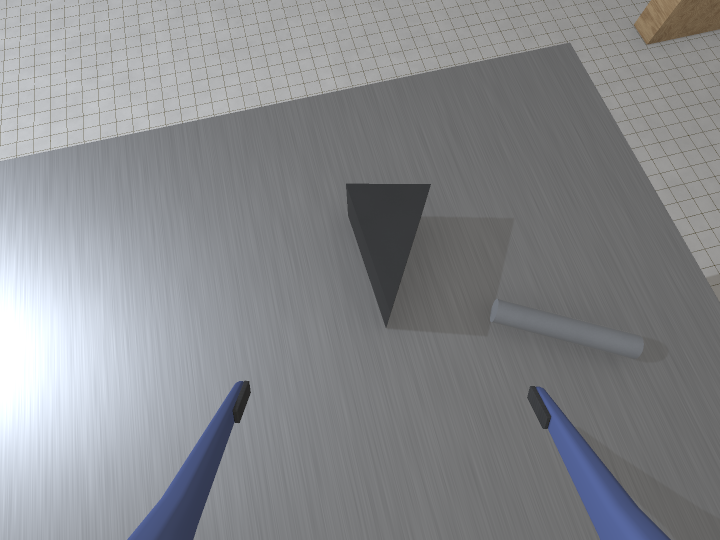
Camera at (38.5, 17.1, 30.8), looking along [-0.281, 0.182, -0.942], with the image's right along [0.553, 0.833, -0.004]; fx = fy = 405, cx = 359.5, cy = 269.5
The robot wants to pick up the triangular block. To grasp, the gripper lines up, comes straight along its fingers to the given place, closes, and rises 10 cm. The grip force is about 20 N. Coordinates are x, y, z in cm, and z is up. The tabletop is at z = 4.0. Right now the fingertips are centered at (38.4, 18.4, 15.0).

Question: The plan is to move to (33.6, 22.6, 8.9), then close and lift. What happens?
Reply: The fingers miss it, and close on air.

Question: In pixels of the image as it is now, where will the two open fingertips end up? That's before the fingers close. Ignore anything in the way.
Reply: (302, 279) and (485, 282)
